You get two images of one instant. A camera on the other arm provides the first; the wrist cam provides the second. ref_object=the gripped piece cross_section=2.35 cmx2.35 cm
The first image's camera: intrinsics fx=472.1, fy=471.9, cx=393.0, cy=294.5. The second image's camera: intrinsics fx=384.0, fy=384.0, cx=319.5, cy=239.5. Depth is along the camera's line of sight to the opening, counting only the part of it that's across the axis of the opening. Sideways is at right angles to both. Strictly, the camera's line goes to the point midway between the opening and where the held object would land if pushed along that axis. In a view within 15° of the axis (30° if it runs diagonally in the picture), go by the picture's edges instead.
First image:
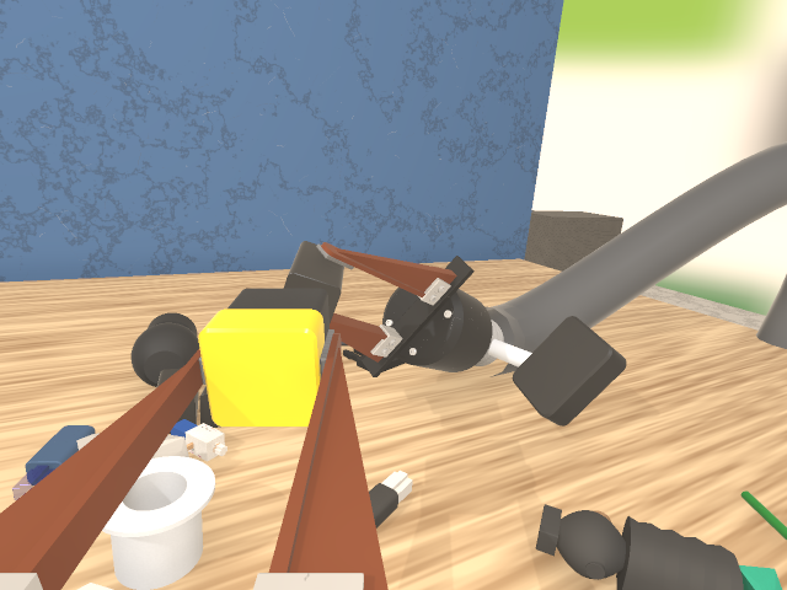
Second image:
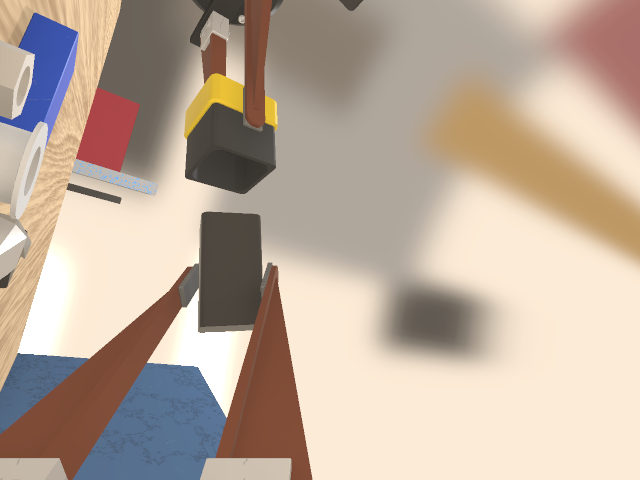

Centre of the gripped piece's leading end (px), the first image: (308, 304)
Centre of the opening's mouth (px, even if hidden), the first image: (287, 327)
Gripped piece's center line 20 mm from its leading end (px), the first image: (312, 285)
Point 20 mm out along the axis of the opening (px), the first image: (297, 307)
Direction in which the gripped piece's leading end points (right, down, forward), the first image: [0.05, 0.41, -0.91]
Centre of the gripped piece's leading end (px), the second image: (229, 222)
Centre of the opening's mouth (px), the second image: (230, 172)
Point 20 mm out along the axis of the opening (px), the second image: (229, 211)
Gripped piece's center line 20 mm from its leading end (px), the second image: (229, 268)
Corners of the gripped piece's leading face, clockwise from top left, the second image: (201, 210), (261, 213), (252, 232), (199, 231)
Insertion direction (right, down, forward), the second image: [-0.07, -0.93, 0.37]
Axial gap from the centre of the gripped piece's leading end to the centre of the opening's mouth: 27.1 mm
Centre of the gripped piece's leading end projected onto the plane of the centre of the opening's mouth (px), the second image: (230, 168)
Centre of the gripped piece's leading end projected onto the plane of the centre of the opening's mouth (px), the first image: (295, 331)

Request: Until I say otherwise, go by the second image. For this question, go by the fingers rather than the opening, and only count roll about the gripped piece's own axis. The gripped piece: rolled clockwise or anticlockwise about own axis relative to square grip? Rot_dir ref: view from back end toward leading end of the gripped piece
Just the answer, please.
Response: Clockwise

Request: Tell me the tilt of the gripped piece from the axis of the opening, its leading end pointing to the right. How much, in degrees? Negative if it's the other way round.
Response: -1

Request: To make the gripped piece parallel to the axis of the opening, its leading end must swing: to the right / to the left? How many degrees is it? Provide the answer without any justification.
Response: Right, 1°

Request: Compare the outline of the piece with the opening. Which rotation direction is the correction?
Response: Clockwise

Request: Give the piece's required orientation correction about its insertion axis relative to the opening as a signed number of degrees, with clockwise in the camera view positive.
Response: 21°

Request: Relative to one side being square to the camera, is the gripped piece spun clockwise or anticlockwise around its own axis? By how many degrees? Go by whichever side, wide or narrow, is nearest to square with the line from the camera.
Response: Clockwise, 6°

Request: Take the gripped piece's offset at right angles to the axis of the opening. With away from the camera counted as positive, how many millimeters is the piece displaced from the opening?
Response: -3.4 mm

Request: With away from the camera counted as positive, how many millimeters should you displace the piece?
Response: 3.4 mm

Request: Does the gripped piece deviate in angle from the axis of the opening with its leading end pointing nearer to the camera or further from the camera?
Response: Nearer

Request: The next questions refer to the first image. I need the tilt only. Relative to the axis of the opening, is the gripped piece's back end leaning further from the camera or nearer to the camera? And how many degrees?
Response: Nearer, 1°
